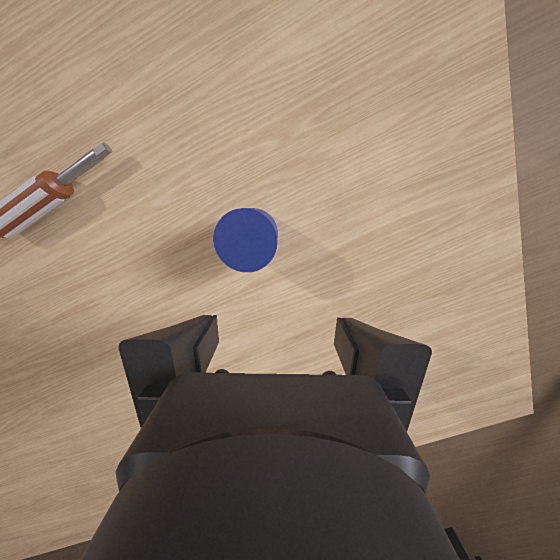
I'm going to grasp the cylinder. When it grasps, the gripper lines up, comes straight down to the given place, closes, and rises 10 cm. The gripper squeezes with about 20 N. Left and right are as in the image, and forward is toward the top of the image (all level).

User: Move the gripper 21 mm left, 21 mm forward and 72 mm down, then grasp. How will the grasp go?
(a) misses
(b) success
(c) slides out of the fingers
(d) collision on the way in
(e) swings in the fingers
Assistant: b
